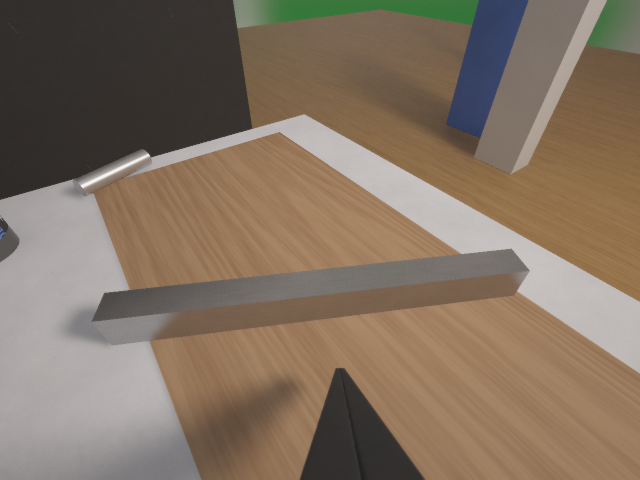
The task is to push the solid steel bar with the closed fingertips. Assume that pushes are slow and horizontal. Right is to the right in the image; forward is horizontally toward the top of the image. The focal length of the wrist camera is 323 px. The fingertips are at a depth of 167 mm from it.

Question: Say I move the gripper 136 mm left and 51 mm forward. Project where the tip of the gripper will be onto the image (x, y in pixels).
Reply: [121, 296]

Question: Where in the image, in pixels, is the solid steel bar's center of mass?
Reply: [323, 294]

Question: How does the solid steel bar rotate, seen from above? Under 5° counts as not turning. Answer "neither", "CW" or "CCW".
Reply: CW

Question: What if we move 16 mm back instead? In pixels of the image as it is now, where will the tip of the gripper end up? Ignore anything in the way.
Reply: [341, 408]

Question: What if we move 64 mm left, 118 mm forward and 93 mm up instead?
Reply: [227, 107]

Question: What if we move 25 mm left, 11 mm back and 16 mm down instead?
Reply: [292, 409]

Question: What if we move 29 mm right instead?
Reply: [396, 374]
